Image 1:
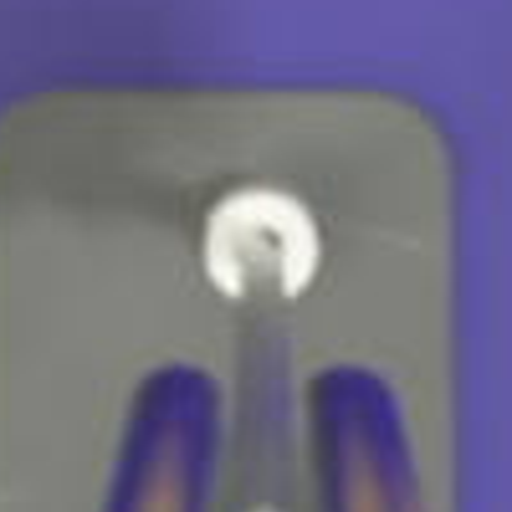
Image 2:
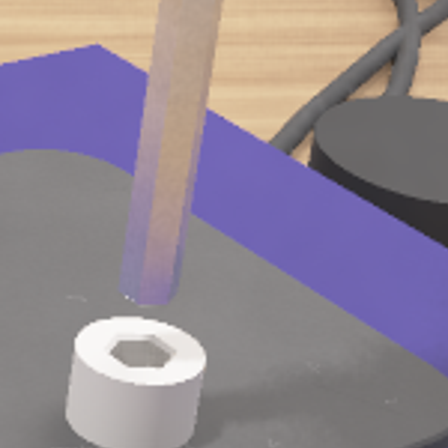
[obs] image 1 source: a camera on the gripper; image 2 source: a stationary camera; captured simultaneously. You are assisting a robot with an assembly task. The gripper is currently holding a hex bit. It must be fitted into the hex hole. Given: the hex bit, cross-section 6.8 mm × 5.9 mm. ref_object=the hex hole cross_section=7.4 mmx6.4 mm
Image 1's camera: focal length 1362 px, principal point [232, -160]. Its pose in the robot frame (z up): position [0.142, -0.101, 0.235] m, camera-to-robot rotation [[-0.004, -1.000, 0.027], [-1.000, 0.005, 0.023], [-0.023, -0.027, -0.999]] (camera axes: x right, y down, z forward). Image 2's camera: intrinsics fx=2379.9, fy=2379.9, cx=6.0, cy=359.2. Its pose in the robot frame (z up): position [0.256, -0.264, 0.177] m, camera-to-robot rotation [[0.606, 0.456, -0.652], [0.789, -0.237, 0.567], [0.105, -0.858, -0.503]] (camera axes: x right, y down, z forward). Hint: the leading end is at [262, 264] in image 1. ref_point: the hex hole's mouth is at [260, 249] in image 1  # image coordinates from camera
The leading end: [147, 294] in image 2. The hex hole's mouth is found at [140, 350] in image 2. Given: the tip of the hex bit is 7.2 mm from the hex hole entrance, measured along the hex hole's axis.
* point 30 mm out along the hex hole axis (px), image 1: [260, 319]
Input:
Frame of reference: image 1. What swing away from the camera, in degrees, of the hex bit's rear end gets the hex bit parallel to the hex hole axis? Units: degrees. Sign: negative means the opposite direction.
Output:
0
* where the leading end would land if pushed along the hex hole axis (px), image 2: [138, 350]
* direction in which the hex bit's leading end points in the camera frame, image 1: [0.02, 0.02, 1.00]
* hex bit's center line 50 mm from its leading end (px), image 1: [262, 413]
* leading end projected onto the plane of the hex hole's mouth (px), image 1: [262, 250]
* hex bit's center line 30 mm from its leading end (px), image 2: [184, 44]
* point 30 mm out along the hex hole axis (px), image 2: [178, 107]
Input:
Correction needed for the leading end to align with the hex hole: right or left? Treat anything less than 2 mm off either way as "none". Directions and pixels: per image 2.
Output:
none
